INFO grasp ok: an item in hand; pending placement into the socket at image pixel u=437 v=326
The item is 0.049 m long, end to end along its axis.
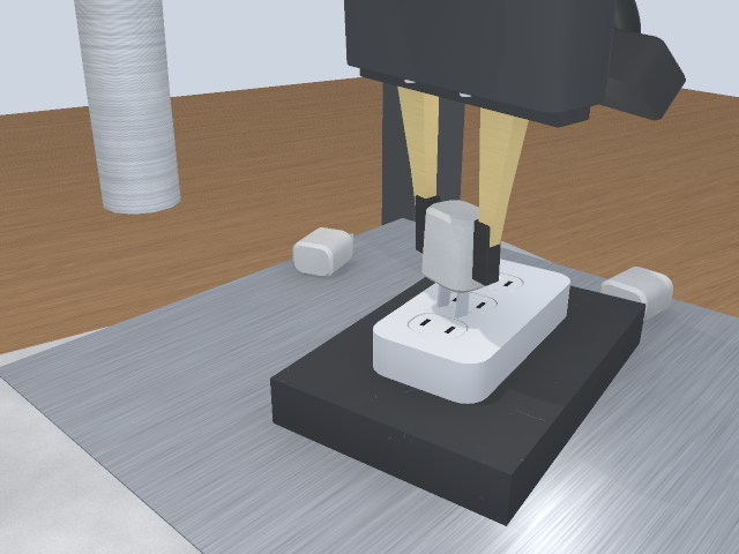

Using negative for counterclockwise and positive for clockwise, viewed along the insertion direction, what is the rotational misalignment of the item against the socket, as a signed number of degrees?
+20°
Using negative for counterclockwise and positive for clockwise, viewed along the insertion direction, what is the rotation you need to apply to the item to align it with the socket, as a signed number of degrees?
-20°
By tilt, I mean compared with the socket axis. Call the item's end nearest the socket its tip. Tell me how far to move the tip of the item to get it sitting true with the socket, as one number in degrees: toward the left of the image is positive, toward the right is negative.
-2°
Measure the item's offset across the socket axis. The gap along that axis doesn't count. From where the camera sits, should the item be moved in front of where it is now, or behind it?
in front
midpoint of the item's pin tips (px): [451, 310]
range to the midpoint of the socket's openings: 32.8 cm
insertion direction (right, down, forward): [0.00, 0.91, 0.40]
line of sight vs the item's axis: 64°
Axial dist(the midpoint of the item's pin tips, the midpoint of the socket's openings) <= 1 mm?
yes
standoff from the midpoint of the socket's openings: 0 mm
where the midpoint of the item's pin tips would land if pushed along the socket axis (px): [451, 311]
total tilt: 2°
